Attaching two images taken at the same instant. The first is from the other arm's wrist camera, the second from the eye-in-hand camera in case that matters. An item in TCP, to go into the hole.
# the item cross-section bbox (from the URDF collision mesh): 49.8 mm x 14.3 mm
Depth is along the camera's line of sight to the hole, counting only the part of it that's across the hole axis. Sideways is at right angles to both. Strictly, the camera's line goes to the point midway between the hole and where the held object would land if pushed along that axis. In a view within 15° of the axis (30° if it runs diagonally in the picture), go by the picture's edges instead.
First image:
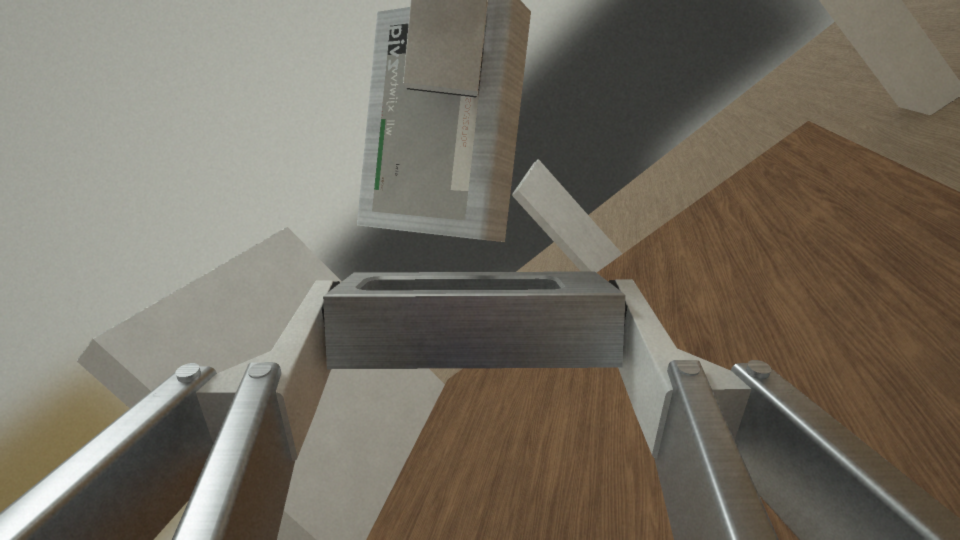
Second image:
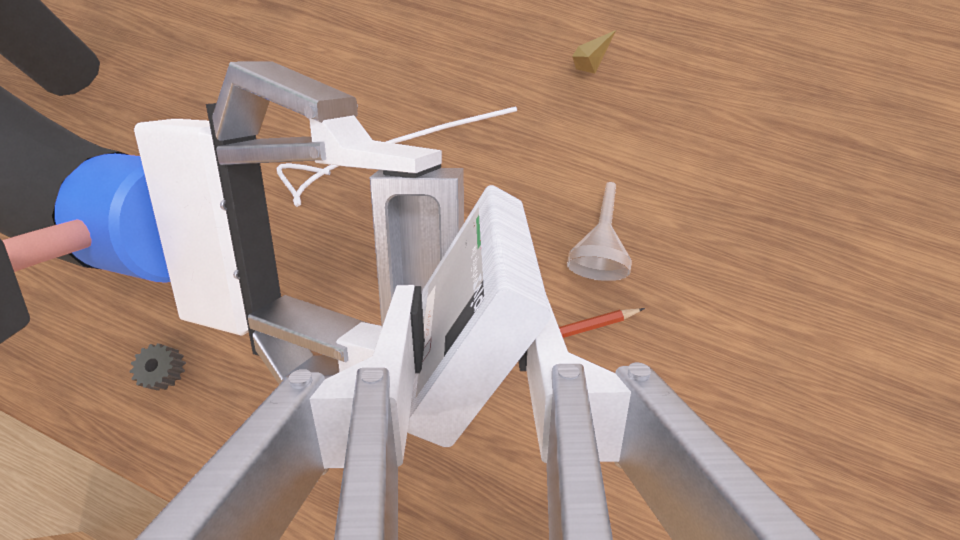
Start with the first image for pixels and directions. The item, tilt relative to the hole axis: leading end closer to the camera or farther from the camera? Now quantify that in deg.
closer, 5.6°
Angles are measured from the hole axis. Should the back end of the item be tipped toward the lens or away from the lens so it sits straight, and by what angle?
Toward the lens, 5.6°
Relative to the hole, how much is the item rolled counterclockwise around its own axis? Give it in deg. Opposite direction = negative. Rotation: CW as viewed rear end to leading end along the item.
-30.8
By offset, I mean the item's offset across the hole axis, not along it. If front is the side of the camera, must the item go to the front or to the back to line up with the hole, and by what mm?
To the front, 23 mm.
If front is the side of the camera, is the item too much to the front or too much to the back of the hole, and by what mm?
Too much to the back, 23 mm.
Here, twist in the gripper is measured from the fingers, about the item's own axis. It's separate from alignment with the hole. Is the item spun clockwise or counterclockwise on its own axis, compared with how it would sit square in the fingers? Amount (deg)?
clockwise, 30.8°
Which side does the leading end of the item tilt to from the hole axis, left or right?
left
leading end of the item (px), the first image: (427, 233)
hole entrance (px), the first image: (461, 282)
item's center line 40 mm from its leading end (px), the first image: (441, 106)
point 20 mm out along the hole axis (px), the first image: (460, 210)
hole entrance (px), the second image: (415, 265)
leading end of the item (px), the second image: (470, 250)
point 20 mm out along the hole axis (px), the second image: (404, 285)
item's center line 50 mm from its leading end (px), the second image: (472, 330)
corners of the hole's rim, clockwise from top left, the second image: (386, 195), (437, 196), (442, 328), (395, 326)
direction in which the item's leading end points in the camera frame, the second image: [-0.03, -0.48, 0.88]
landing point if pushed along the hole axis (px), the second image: (473, 239)
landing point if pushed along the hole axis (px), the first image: (428, 268)
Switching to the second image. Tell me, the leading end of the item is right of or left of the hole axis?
right
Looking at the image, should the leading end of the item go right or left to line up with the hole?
left
